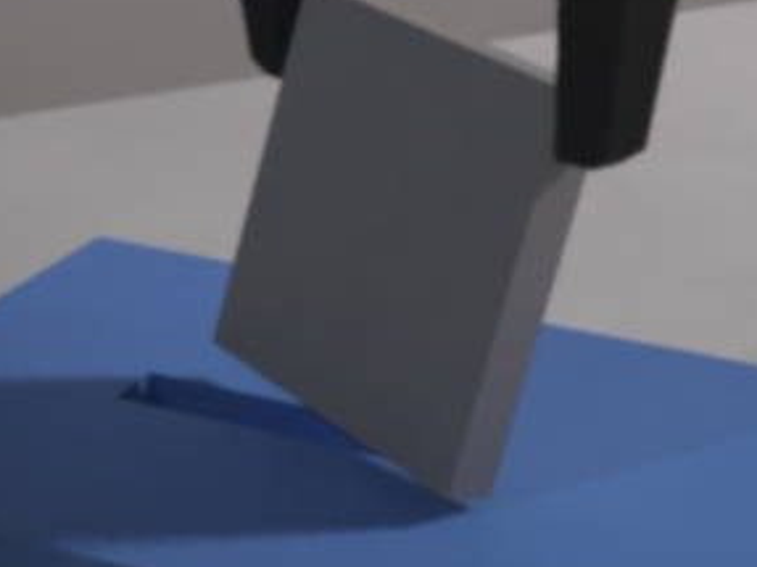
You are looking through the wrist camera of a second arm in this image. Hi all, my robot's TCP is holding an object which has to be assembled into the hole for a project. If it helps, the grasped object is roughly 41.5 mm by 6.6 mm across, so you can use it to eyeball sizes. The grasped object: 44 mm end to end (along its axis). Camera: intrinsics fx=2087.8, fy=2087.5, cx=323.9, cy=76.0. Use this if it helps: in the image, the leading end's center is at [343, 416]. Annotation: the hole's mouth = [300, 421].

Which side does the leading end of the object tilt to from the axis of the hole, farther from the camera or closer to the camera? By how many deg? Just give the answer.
closer, 5°
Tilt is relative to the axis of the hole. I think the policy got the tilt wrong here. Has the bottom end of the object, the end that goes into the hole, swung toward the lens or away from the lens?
toward
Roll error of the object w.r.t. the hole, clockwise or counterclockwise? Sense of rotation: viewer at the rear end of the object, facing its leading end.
clockwise
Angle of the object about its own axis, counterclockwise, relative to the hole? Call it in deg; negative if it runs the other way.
-27
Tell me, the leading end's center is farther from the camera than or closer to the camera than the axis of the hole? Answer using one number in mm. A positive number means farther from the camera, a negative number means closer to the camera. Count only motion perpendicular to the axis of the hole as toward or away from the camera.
-5.5
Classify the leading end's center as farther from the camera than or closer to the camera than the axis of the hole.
closer
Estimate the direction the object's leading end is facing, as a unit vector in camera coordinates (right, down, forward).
[-0.26, 0.95, 0.18]
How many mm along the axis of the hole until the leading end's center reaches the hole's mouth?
3.5 mm
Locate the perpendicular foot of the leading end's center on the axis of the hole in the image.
[301, 393]
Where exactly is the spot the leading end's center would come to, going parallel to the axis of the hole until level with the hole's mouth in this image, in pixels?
[342, 444]
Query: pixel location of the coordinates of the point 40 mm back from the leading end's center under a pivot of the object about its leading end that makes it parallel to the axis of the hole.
[359, 68]
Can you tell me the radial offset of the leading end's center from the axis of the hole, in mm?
7.3 mm
